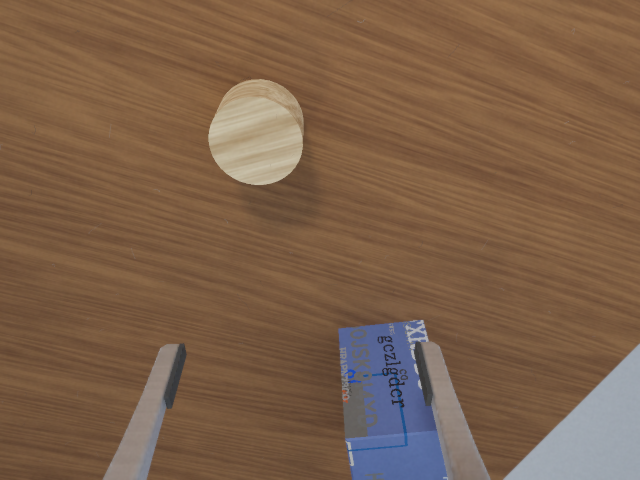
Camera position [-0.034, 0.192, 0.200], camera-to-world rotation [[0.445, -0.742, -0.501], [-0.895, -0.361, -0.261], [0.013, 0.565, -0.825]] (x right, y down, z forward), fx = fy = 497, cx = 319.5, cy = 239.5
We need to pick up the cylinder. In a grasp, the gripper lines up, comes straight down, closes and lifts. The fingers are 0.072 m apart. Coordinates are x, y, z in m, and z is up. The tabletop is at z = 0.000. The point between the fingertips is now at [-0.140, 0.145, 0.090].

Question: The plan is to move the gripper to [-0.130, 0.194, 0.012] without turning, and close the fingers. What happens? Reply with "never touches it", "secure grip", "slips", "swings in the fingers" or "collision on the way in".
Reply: collision on the way in
